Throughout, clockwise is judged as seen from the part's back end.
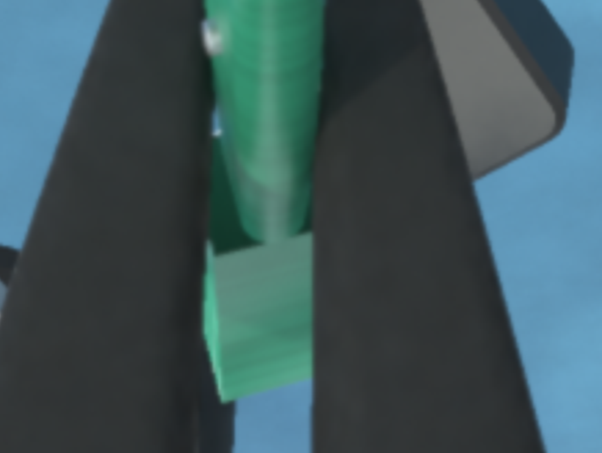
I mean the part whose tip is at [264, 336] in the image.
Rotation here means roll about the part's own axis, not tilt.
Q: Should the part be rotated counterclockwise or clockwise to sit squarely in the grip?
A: clockwise
